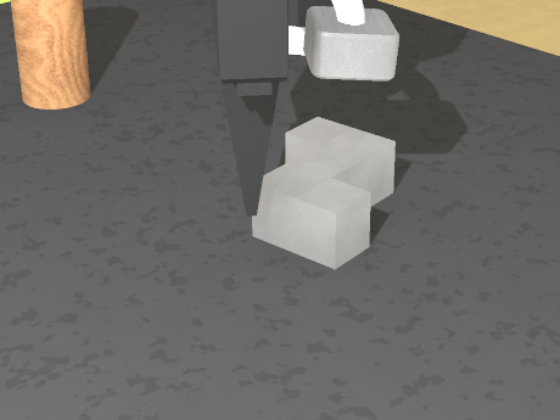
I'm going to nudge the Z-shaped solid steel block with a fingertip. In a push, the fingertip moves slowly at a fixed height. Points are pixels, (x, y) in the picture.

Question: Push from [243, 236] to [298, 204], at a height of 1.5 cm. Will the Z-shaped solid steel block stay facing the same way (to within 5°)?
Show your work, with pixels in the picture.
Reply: In the picture, it goes mostly right.
The center of mass is at [325, 187].
The push's line passes through the center of mass.
Pushing right, through the center of mass, slides it with almost no turn.
Answer: Yes
